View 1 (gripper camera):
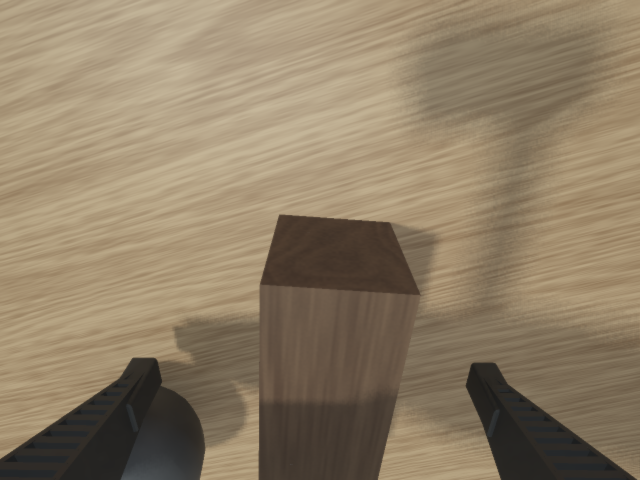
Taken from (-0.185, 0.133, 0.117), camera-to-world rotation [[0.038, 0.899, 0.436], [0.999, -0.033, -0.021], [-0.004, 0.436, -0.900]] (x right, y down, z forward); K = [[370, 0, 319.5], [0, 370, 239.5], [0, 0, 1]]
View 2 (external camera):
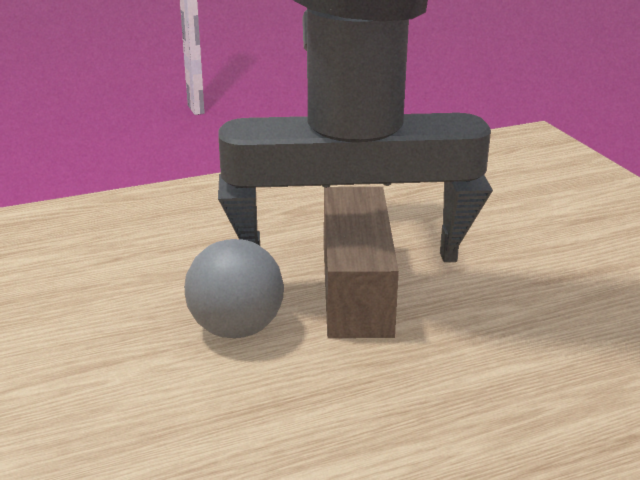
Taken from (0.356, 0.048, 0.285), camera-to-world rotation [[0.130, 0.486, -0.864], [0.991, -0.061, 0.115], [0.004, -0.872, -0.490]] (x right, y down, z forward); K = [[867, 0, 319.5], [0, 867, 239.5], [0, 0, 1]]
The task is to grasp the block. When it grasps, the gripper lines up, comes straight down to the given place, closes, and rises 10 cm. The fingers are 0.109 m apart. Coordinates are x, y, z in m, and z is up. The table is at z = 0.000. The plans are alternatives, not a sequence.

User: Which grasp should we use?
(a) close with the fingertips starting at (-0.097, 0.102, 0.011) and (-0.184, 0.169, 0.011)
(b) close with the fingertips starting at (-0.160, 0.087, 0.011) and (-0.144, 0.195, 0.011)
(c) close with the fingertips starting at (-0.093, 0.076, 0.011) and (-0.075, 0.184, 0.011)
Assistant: (c)

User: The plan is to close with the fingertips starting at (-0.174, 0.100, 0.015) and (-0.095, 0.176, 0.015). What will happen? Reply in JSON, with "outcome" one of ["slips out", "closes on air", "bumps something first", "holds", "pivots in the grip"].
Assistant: {"outcome": "slips out"}

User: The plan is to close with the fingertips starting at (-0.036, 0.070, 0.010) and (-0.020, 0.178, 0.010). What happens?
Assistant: A finger hits the ball on the way in.

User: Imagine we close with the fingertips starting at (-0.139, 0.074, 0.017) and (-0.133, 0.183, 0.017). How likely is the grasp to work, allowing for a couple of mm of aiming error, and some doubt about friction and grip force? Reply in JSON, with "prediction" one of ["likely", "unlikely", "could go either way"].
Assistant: {"prediction": "likely"}

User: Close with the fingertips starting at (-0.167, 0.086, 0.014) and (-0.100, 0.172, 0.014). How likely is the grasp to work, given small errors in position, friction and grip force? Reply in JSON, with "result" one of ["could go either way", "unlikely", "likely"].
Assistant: {"result": "could go either way"}
